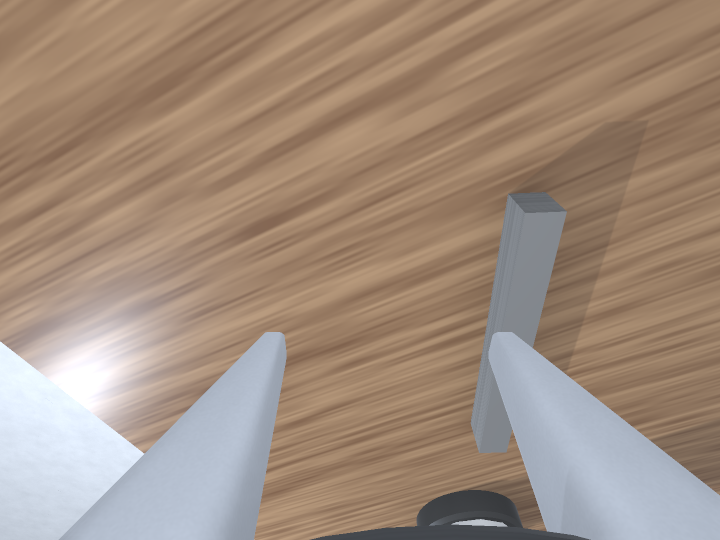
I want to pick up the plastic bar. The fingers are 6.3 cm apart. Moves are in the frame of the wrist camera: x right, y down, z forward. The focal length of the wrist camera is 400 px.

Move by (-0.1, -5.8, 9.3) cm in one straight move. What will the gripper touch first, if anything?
The table

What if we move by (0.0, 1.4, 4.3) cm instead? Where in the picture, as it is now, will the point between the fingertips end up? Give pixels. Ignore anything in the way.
(380, 358)

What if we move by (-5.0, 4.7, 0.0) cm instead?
(225, 497)

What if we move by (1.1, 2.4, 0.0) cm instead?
(423, 422)

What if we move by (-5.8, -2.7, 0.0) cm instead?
(199, 256)
